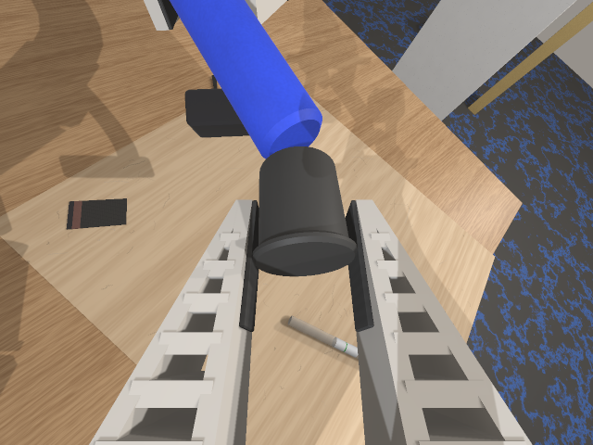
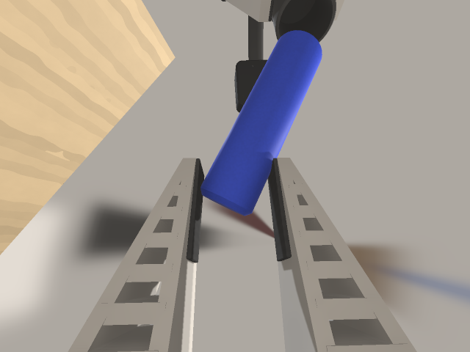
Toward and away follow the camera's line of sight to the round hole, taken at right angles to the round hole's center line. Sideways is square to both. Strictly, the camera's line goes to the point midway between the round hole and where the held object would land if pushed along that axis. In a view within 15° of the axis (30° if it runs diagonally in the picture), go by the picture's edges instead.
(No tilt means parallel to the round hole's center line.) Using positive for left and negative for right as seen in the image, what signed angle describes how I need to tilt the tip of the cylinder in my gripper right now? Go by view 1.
25.3°
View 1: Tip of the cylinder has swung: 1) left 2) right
2
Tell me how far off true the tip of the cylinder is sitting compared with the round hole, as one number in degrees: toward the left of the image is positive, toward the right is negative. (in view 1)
-25.3°
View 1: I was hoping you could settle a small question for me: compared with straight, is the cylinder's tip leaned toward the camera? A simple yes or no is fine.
No
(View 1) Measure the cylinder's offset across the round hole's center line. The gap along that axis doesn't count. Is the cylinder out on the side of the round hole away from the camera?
No
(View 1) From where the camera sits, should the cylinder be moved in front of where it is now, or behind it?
behind
